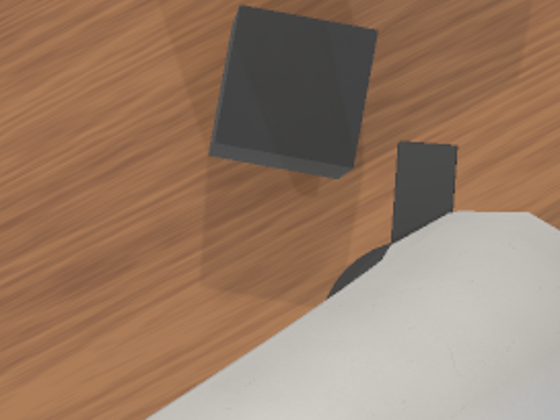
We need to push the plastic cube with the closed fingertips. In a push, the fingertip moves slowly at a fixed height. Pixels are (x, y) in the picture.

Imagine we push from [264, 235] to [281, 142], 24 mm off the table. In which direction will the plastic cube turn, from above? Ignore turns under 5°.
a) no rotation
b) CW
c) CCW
a

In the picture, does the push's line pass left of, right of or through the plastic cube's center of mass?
Through it
